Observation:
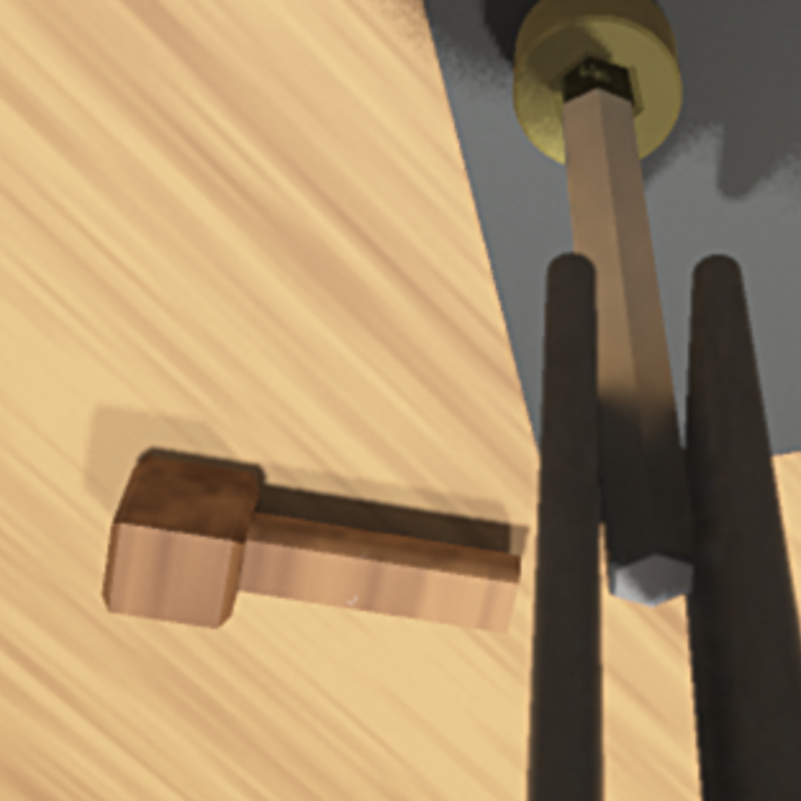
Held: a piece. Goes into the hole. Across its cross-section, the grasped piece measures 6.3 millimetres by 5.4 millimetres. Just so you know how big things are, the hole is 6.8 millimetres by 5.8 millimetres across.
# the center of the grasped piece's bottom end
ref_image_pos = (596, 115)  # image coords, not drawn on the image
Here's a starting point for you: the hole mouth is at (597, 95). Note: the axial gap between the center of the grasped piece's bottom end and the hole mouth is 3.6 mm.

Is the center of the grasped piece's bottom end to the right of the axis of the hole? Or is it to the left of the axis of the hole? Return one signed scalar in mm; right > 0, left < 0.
-0.1
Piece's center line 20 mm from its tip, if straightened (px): (598, 235)
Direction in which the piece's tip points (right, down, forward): [-0.10, -0.62, 0.78]
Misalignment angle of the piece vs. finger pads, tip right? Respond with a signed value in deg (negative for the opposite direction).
-4.6
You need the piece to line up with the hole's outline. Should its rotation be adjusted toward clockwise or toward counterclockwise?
It should be adjusted toward counterclockwise.
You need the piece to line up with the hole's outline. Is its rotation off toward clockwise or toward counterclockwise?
It's off toward clockwise.
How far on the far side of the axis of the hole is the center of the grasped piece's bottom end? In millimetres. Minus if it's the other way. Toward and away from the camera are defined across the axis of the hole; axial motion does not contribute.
0.1
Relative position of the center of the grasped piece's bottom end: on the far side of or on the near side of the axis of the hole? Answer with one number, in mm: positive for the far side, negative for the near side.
0.1
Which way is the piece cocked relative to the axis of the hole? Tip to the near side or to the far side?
Near side
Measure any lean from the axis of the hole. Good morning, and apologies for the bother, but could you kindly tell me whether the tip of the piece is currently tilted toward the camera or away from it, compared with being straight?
Toward
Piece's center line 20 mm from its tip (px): (618, 298)
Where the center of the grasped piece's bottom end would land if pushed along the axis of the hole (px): (595, 97)
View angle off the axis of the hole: 24.2 degrees
